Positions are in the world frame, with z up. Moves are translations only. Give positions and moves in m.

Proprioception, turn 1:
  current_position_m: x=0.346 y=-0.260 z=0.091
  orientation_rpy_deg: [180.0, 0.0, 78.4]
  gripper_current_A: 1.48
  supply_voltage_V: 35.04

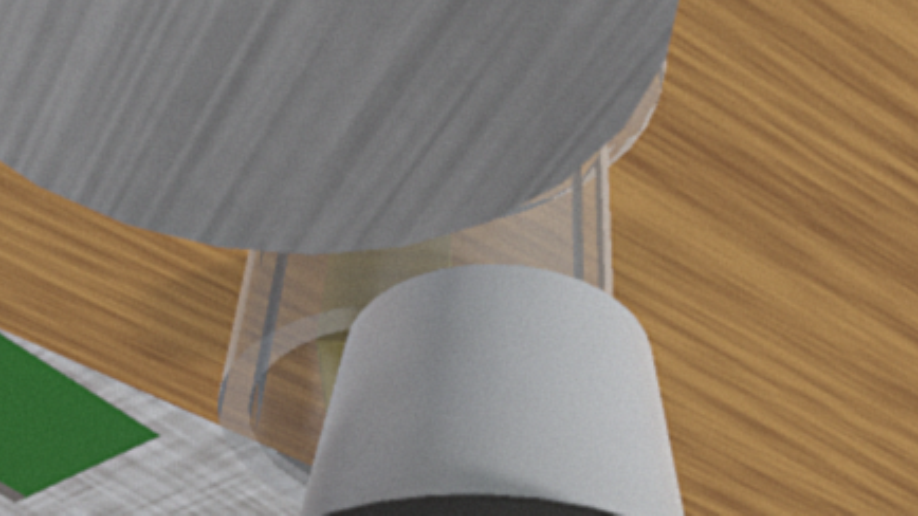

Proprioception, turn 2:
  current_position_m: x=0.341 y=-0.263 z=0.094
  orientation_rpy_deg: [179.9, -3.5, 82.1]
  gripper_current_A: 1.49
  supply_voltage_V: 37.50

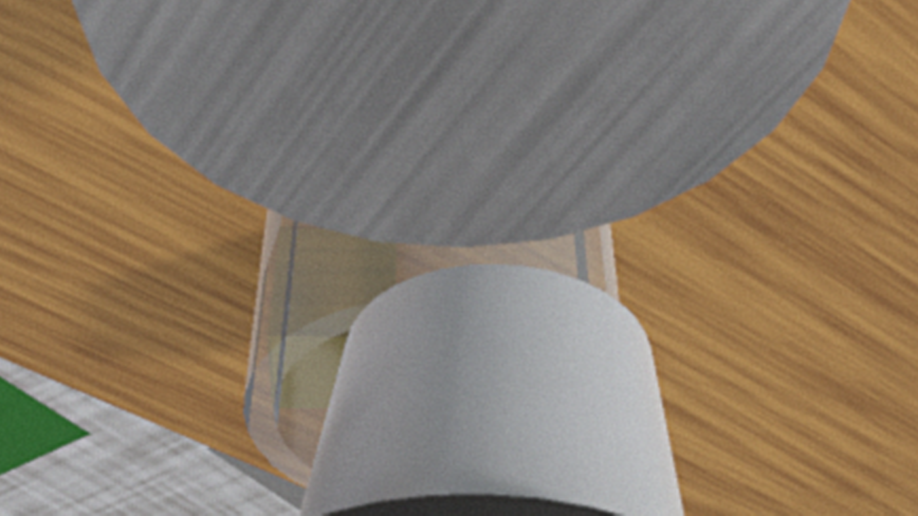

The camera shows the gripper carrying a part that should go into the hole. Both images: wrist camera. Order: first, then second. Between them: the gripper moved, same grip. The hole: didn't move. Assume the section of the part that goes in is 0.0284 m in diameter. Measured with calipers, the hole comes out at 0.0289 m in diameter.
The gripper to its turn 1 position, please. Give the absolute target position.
x=0.346 y=-0.260 z=0.091

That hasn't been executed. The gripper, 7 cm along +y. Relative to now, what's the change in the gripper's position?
x=0.000 y=0.070 z=0.000
